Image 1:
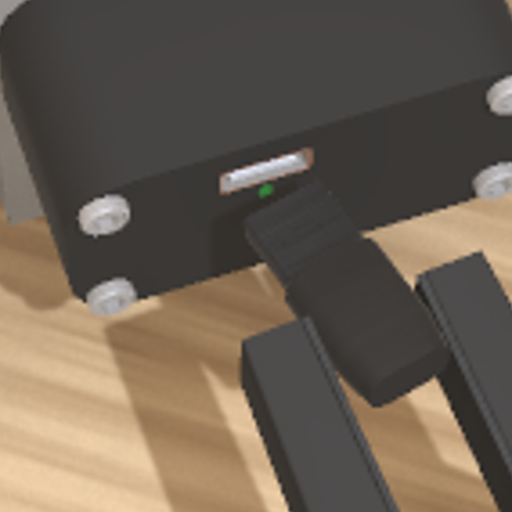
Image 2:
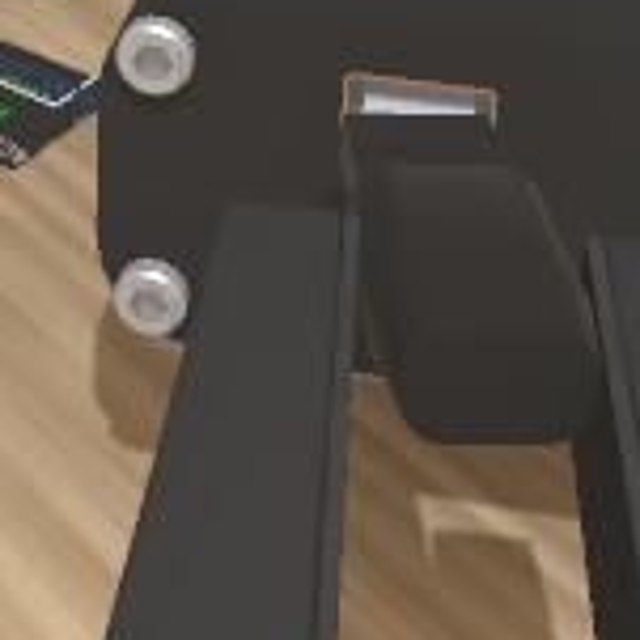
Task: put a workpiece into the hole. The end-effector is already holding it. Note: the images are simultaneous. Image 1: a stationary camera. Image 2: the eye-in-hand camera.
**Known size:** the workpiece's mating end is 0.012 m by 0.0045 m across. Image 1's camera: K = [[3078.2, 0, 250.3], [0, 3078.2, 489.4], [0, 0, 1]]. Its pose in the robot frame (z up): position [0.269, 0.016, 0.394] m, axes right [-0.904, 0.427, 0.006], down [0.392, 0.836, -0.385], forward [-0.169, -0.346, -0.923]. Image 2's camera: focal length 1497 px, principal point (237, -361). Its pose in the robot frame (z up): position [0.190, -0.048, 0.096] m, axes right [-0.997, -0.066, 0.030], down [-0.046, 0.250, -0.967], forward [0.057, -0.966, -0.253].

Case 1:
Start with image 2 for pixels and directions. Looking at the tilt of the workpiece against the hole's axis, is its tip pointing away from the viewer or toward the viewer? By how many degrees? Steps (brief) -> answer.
Tip at (414, 137)
30 mm back along its center line: (495, 371)
If it were straight, that would be at (382, 405)
The difference has a component of 44.6 px toward the viewer
At about 13.44 px/mm, that's 44.6 / 13.44 = 3.3 mm
Its rear end leans asin(3.3 / 30) = 6° that way, so its tip points away from the viewer
Answer: 6° away
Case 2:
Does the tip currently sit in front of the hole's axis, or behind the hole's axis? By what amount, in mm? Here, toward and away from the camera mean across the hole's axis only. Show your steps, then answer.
Image 2: tip at (414, 137), hole at (418, 110)
Image 1: tip at (281, 206), hole at (265, 171)
Let g be the gap along the axis, d the offset away from image 2's camera, and s the offset to the right in image 2
s ≈ 0.0 mm
In image 2 it looks 2.2 mm out along the axis: 0.52 g + 0.85 d = 2.2
In image 1 it looks 5.2 mm out along the axis: 0.89 g + 0.44 d + 0.1 s = 5.2
Solving: g = 6.5 mm, d = -1.4 mm
Answer: 1.4 mm in front
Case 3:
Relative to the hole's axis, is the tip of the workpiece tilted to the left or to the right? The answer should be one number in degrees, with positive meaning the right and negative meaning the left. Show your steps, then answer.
Tip at (414, 137)
30 mm back along its center line: (495, 371)
If it were straight, that would be at (382, 405)
The difference has a component of 107.7 px to the right
At about 16.33 px/mm, that's 107.7 / 16.33 = 6.6 mm
Its rear end leans asin(6.6 / 30) = 13° that way, so its tip points to the left
Answer: -13
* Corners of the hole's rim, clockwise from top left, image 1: (222, 175), (309, 149), (308, 167), (222, 192)
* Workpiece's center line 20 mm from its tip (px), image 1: (361, 313)
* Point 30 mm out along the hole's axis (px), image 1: (338, 361)
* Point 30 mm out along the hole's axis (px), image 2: (389, 352)
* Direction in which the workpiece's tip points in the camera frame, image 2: [-0.05, -0.16, 0.99]
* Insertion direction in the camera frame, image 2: [0.18, -0.24, 0.95]
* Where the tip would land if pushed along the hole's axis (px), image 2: (419, 95)
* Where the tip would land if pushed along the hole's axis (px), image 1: (265, 166)
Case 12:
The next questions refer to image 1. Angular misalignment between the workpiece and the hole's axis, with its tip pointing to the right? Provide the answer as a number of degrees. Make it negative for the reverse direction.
-14
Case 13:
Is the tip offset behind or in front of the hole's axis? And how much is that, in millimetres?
1.4 mm in front
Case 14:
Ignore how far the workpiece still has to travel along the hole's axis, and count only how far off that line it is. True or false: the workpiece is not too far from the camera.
True
